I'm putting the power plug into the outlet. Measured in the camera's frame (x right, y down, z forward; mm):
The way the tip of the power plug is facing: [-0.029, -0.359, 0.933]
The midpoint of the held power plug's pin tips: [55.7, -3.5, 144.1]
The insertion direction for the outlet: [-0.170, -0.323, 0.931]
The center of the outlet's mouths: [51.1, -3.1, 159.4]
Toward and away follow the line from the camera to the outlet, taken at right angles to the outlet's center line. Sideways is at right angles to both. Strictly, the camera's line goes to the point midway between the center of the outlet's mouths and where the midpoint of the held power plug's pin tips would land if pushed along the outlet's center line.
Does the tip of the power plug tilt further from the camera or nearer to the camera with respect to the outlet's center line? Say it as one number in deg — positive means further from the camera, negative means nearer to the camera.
+6

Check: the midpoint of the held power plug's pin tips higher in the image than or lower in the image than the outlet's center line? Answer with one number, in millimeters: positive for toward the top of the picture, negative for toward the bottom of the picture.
+5.7

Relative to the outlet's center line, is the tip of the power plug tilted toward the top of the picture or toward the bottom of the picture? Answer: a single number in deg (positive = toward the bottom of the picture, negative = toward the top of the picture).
-6
